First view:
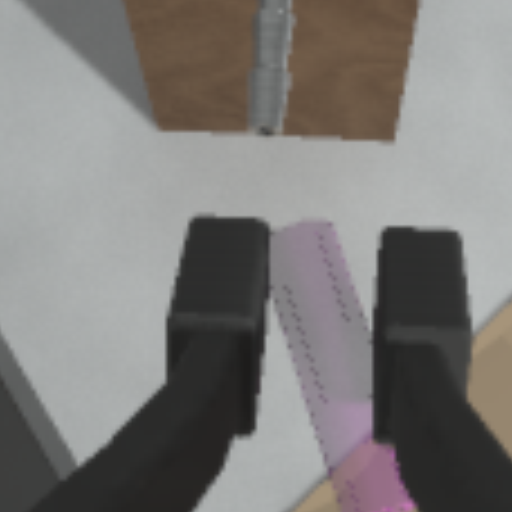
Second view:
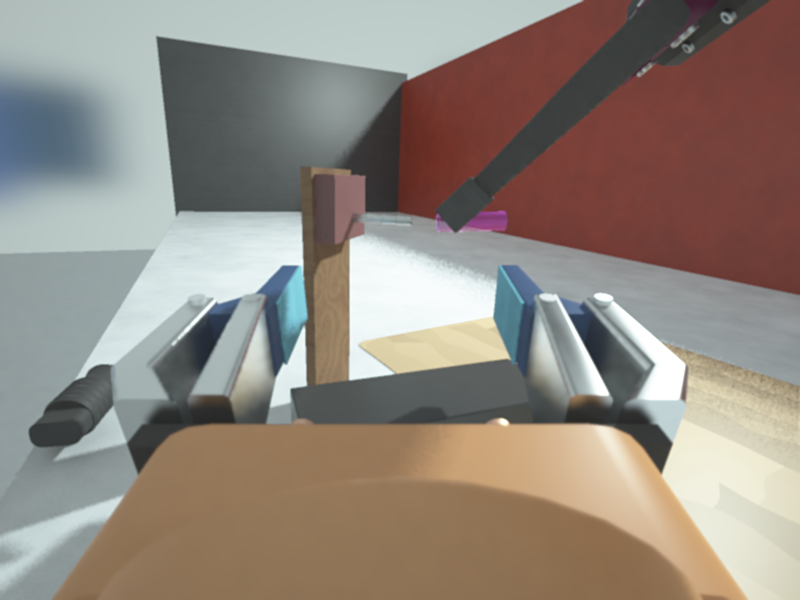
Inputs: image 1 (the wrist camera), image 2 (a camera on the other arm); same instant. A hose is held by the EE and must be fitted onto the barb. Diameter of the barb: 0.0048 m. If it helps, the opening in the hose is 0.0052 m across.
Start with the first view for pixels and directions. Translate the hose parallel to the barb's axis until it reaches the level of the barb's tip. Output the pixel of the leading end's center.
[300, 133]

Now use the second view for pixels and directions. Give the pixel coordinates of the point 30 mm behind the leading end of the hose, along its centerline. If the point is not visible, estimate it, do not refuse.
[500, 221]

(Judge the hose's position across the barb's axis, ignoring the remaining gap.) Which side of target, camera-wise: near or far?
Far.

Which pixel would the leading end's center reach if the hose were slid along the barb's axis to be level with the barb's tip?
[413, 220]

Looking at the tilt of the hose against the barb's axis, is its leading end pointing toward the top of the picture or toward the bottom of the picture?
Down

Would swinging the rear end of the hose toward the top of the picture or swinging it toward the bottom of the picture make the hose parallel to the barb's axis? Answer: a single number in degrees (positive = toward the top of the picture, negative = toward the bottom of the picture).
-4

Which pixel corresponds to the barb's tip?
[411, 221]

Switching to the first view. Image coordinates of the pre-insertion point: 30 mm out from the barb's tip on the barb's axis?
[247, 399]

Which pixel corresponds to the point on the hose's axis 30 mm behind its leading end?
[380, 498]

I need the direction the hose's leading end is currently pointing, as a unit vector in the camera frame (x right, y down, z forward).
[-0.30, -0.93, 0.19]

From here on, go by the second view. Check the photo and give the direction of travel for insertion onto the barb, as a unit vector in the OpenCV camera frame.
[-0.97, -0.10, 0.23]

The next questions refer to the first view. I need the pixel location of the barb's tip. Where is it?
[265, 131]

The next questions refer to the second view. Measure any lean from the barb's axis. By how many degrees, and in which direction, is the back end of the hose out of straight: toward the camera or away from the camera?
21°, away from the camera

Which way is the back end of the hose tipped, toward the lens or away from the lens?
Away from the lens

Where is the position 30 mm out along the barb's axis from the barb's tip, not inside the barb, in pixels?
[476, 225]

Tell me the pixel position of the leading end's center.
[437, 222]

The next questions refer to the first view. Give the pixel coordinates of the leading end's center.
[294, 235]

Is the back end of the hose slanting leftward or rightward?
It slants rightward.

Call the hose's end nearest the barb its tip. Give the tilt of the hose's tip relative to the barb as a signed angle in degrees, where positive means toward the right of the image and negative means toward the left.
-21°
